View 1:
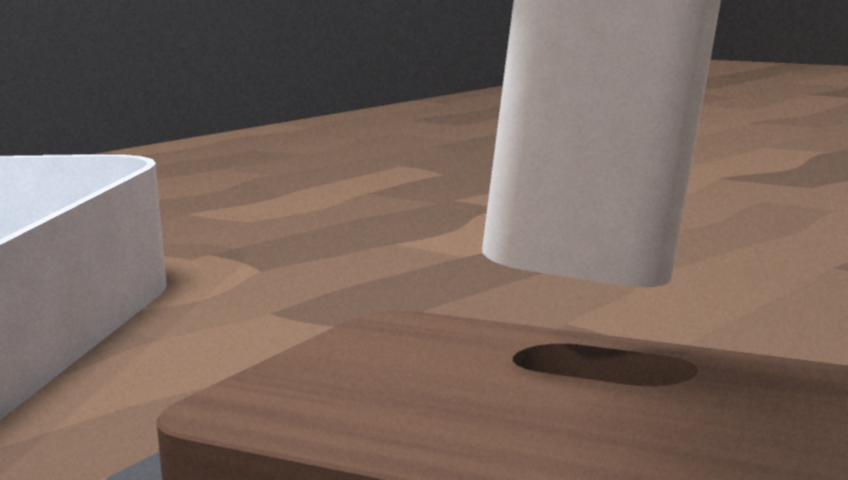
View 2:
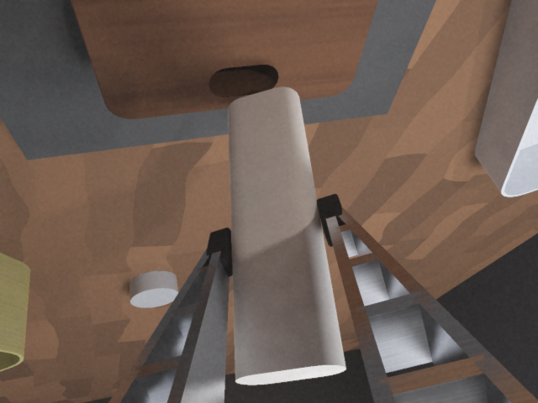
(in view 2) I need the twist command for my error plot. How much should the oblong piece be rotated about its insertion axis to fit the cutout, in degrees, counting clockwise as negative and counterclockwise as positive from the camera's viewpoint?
-21°
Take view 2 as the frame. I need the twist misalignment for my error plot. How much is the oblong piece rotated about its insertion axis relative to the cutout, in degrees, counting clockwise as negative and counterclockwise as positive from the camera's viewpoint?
21°
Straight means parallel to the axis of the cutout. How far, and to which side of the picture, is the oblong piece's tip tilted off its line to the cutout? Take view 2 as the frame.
9° to the right
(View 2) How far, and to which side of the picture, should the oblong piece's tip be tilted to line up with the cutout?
9° to the left
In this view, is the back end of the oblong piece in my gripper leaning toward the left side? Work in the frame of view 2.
Yes
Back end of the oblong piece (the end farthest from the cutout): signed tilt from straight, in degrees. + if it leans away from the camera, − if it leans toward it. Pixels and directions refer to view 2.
-3°
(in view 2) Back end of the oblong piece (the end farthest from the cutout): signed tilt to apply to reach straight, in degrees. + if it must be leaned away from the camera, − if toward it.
3°
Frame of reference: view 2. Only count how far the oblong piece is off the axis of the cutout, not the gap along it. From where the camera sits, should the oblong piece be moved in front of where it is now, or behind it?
in front
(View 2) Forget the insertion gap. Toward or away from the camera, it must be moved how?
Toward the camera
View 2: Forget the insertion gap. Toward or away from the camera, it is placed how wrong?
Too far away from the camera
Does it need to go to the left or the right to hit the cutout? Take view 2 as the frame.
left
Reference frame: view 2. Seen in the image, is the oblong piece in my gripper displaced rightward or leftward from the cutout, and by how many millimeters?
Rightward, 4 mm
